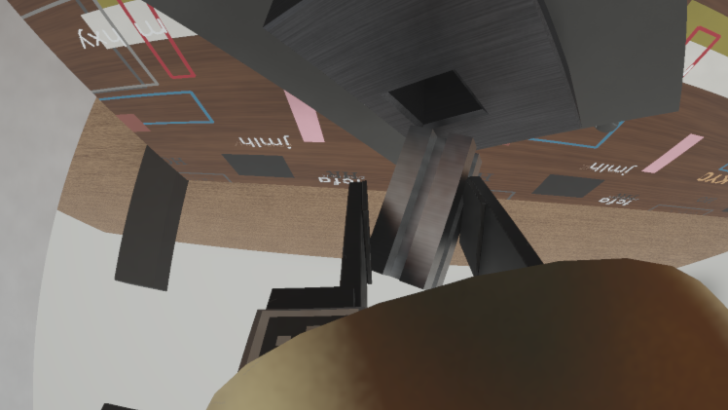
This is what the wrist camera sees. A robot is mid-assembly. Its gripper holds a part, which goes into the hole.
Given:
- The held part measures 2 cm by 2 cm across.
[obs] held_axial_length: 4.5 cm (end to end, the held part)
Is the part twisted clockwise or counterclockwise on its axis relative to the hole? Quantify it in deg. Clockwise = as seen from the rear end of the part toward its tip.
clockwise, 14.6°
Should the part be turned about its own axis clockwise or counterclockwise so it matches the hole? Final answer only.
counterclockwise
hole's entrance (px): [436, 104]
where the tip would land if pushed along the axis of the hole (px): [448, 127]
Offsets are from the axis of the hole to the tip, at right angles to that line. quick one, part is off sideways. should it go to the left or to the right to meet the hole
to the left
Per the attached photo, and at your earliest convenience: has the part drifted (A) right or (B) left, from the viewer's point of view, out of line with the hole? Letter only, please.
A
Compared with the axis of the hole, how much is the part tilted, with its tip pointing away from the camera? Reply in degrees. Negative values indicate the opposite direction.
-8.8
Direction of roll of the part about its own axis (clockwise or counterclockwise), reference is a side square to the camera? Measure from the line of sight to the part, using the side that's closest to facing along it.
counterclockwise
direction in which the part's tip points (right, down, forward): [0.33, -0.94, 0.12]
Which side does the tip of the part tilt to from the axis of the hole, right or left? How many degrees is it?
right, 17.0°
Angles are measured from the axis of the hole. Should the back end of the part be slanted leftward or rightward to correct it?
It should be slanted rightward.
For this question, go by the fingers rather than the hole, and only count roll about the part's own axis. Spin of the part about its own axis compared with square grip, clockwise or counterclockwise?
counterclockwise
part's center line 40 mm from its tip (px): [407, 264]
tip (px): [448, 144]
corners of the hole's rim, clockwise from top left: [387, 95], [452, 74], [482, 113], [423, 128]
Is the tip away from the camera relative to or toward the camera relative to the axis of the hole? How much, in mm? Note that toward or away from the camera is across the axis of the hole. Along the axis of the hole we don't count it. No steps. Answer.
away, 13.6 mm
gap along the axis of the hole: 6.1 mm
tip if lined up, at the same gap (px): [436, 121]
